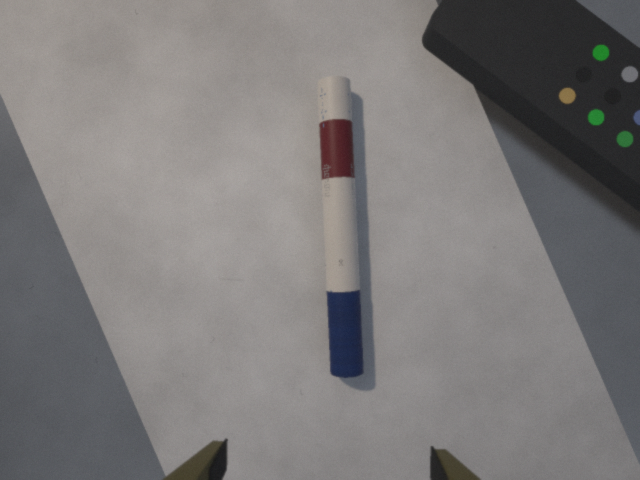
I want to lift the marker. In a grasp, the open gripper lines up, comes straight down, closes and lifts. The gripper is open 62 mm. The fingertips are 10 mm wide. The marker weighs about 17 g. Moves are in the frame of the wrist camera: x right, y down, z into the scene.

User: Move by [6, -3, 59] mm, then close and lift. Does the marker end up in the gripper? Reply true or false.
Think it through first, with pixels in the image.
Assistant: Open fingertips: [268, 379] and [408, 384]
Their height above the table: 25 mm
Way in: clear.
Between the pads: nothing. They close 8 mm short of it.
Answer: false
